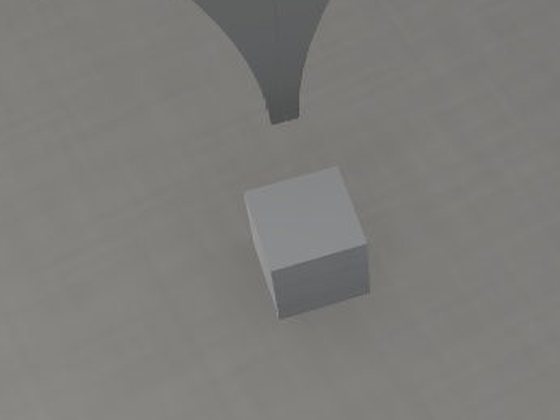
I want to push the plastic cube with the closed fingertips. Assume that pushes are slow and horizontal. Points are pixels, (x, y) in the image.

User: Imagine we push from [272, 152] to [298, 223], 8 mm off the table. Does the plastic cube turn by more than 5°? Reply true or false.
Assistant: false
